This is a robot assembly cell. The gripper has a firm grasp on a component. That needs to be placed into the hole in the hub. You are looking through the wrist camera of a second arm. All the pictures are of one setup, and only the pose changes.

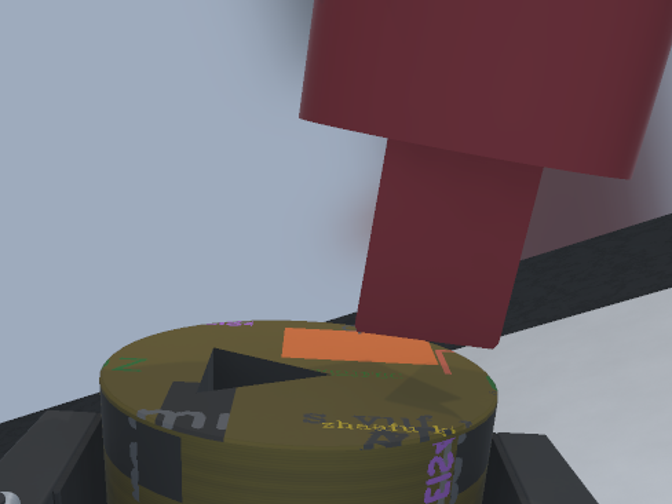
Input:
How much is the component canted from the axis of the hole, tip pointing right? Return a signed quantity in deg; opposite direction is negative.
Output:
-6
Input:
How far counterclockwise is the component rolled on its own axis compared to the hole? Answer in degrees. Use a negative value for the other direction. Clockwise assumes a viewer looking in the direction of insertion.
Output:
-25
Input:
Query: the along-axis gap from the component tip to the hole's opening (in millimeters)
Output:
7.9 mm

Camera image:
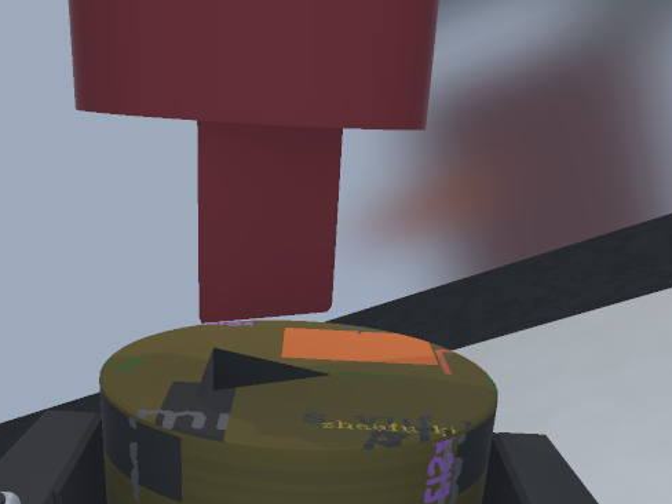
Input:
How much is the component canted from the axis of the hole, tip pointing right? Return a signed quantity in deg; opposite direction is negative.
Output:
0
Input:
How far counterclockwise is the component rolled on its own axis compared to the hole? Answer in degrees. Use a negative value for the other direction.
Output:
0
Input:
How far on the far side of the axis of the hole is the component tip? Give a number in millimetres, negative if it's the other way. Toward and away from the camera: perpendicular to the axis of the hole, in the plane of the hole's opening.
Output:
0.0
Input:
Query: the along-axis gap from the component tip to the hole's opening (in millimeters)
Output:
9.7 mm

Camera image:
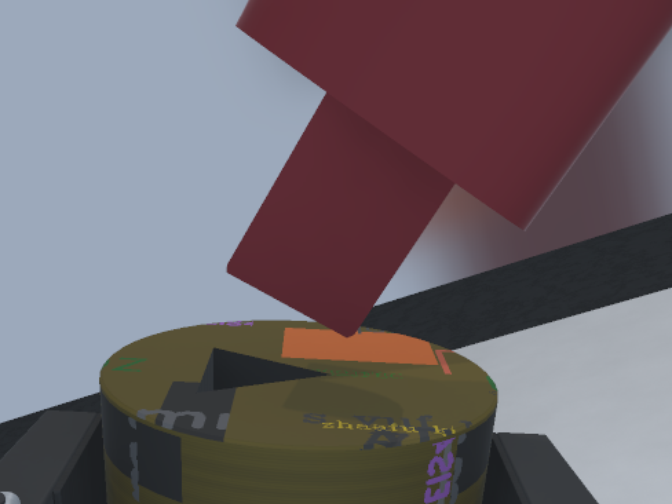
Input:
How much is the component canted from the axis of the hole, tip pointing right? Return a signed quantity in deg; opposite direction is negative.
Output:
-29
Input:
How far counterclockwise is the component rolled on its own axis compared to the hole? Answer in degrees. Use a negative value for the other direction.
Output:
-16
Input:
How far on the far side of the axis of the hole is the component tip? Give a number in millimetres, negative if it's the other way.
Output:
-1.8
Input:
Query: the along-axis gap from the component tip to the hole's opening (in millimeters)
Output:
12.8 mm

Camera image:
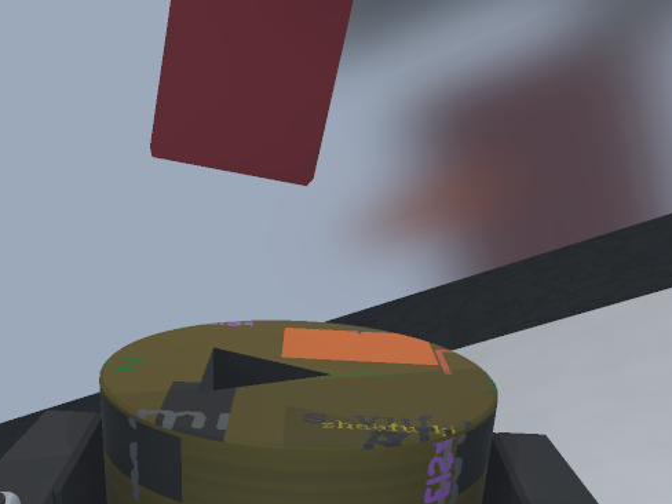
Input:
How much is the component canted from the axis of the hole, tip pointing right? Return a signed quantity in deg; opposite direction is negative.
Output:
-10
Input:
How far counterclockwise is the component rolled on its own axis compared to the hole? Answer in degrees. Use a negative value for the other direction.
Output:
0
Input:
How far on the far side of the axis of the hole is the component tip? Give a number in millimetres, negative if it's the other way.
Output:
-14.2
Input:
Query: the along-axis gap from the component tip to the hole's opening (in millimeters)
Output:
31.0 mm

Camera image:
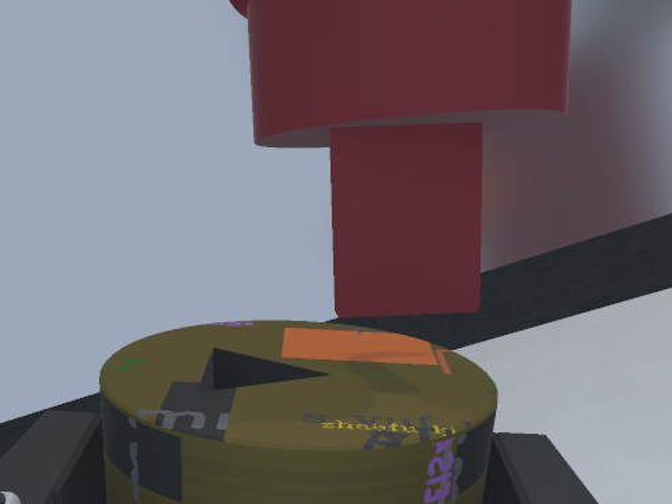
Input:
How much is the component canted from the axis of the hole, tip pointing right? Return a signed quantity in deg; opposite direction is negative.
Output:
5
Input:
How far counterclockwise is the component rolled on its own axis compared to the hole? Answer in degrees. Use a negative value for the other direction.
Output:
-28
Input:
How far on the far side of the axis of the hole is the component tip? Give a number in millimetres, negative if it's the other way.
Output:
4.0
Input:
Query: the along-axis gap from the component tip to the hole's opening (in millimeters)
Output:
9.5 mm

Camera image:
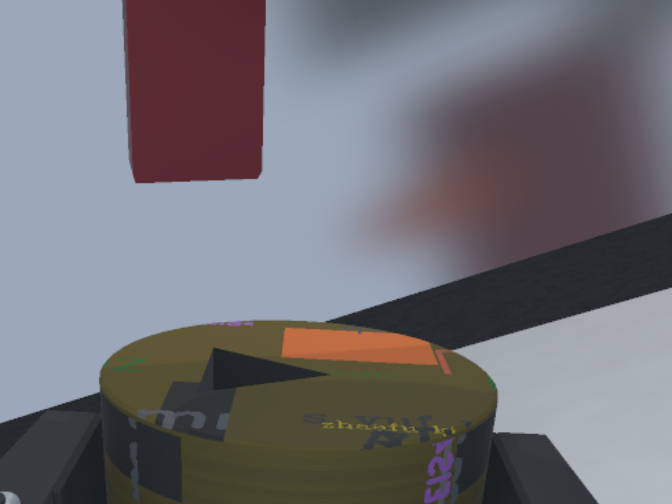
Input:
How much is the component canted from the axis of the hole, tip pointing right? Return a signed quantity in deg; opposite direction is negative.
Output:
0
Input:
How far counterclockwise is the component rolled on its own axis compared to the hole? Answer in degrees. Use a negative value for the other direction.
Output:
12
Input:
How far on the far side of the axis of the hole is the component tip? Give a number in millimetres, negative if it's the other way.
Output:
2.8
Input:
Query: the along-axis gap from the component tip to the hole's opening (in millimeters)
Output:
27.5 mm

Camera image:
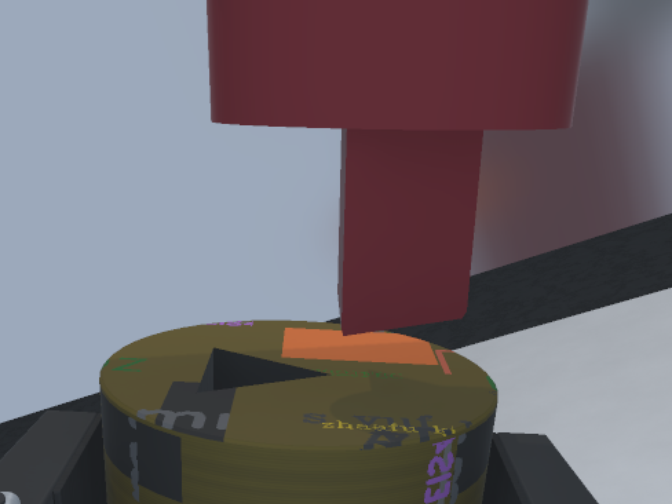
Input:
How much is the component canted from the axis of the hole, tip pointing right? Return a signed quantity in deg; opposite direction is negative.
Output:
2
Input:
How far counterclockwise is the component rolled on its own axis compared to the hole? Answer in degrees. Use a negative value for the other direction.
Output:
0
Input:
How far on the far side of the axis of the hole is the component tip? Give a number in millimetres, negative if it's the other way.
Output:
-3.5
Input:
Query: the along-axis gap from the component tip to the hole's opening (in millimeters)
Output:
10.3 mm

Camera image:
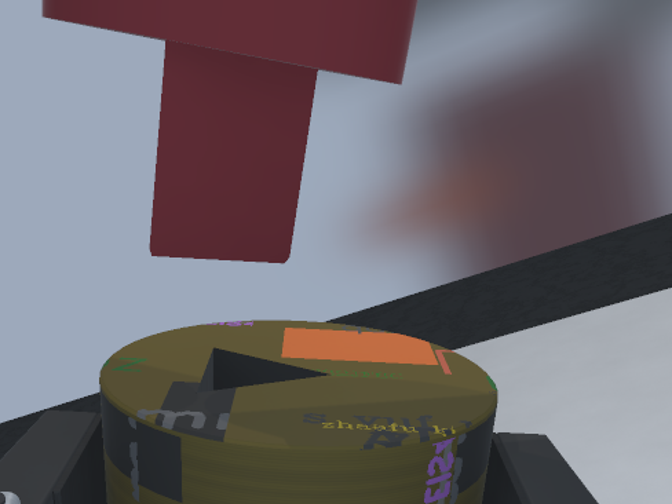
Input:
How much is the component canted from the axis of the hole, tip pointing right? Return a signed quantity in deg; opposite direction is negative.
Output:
-6
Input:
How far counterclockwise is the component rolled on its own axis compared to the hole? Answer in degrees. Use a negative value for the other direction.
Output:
0
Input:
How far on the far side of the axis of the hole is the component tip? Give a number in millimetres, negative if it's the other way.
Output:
0.8
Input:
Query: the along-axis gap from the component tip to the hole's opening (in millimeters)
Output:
17.8 mm
